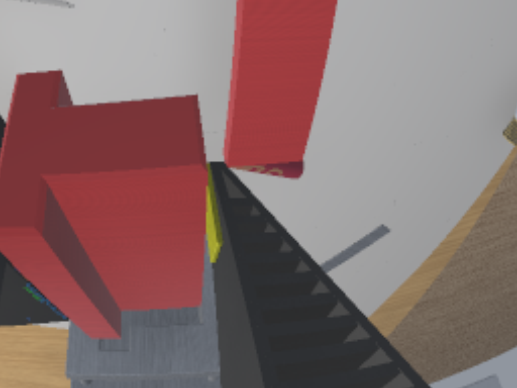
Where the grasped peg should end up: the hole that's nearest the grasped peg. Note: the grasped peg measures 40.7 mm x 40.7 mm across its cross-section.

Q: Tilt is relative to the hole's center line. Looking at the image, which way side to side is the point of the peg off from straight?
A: Right
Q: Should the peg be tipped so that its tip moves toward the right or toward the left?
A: Its tip should move toward the left.
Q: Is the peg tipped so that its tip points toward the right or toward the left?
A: Its tip points toward the right.
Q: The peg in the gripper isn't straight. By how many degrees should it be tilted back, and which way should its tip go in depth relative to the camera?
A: 13°, tip toward the camera
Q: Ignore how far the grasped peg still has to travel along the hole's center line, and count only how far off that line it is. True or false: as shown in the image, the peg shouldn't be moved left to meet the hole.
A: True
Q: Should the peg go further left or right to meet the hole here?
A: right
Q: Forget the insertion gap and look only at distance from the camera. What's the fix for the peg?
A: Move it away from the camera.
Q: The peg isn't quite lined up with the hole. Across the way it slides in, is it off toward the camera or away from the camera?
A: toward
